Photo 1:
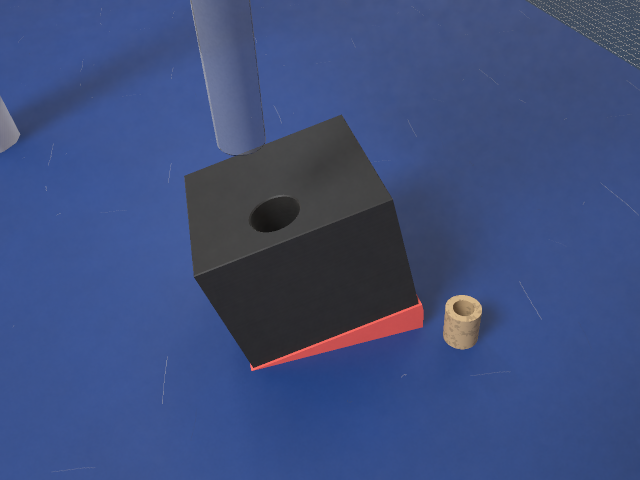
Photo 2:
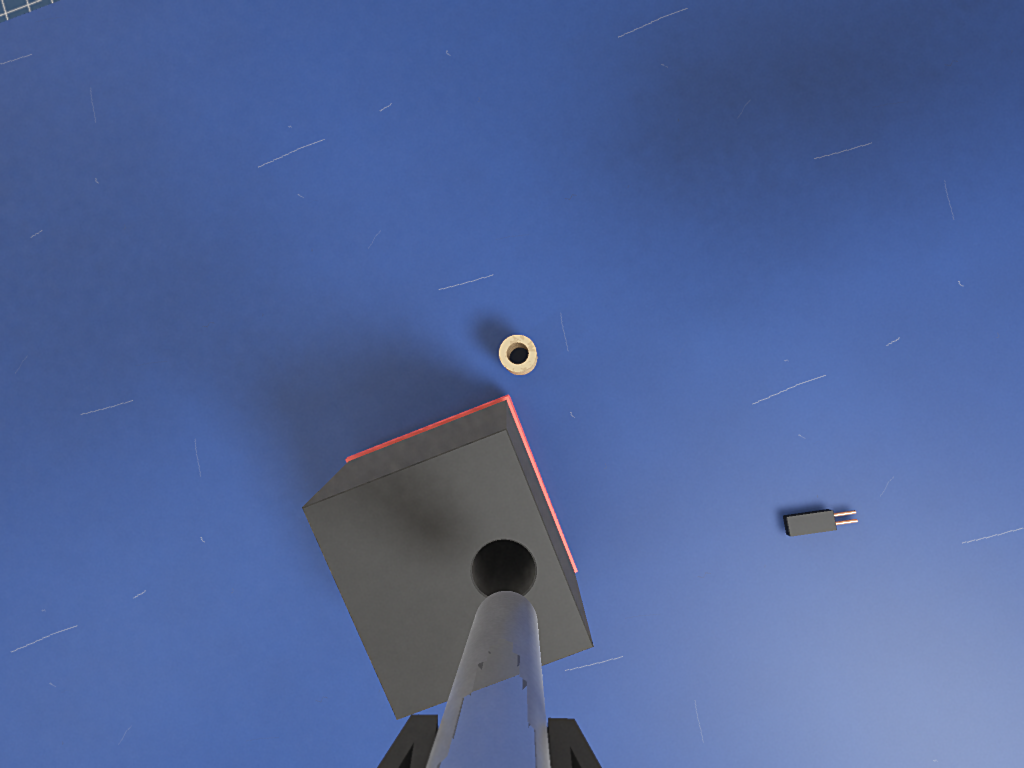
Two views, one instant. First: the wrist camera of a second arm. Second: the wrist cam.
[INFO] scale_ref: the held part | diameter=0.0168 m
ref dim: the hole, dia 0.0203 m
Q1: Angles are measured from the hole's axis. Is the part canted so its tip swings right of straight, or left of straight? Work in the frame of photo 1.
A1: Left
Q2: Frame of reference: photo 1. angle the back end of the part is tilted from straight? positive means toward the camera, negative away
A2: +4.9°
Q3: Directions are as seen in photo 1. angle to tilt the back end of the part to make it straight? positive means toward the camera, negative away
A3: -4.9°
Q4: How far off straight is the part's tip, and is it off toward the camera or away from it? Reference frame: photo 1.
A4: 4.9°, away from the camera
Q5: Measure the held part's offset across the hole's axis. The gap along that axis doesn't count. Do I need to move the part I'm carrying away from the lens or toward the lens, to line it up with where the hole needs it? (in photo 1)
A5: I need to move it away from the lens.
